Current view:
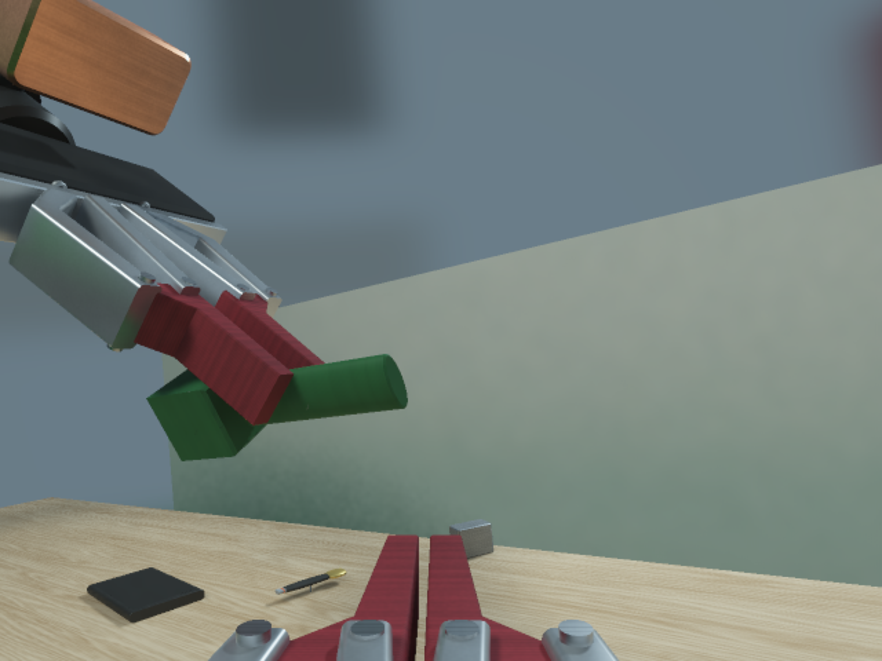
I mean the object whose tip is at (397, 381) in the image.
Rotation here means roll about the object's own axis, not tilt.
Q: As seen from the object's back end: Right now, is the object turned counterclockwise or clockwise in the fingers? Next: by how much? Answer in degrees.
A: Clockwise, 26.7 degrees
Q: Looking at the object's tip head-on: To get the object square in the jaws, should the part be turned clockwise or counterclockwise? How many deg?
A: Clockwise, 26.7 degrees
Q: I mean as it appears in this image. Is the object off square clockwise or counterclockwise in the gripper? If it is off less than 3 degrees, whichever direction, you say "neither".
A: Counterclockwise
